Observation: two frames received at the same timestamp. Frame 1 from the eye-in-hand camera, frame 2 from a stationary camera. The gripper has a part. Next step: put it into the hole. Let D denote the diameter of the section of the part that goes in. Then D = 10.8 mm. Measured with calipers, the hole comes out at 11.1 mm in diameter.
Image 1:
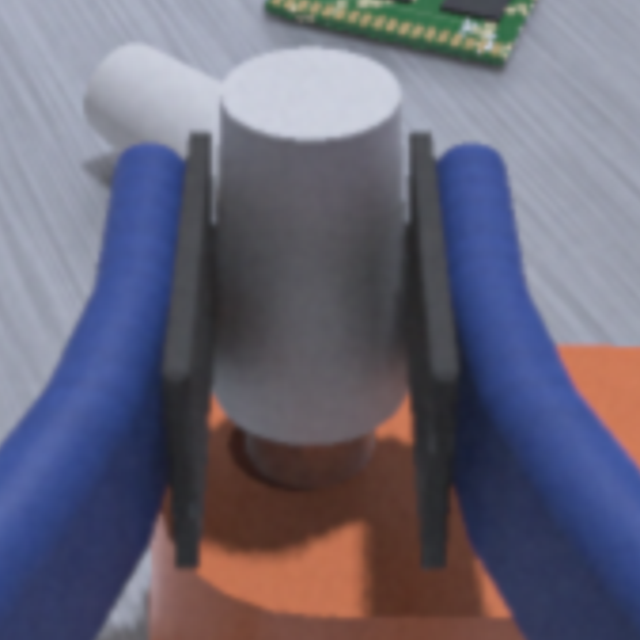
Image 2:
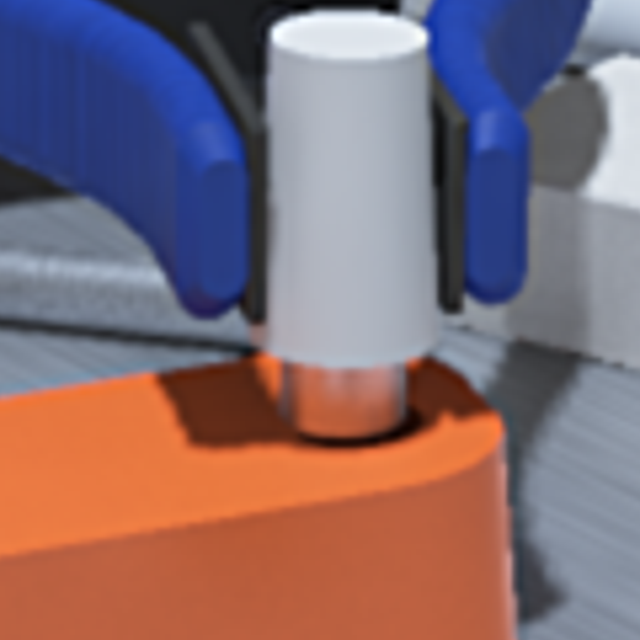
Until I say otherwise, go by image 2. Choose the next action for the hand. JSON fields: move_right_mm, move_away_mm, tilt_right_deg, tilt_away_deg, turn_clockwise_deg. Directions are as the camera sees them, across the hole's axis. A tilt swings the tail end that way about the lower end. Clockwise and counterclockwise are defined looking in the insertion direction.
{"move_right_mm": 1.5, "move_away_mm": -0.3, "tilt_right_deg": -5, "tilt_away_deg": -2, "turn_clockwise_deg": 0}
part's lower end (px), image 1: x=310, y=447
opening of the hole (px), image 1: x=292, y=446
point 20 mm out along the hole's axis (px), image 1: x=313, y=252
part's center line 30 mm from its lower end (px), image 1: x=310, y=142
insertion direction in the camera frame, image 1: [-0.09, 0.82, 0.57]
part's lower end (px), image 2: x=342, y=417
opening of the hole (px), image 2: x=360, y=424
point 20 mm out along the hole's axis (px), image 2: x=345, y=206
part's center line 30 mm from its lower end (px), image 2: x=348, y=84
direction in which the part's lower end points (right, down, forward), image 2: [-0.02, 0.93, 0.37]
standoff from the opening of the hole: 0.1 cm
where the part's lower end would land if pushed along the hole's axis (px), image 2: x=342, y=424
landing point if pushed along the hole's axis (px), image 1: x=309, y=452

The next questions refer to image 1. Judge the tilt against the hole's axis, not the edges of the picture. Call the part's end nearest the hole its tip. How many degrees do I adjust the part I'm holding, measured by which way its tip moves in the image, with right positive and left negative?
-5°
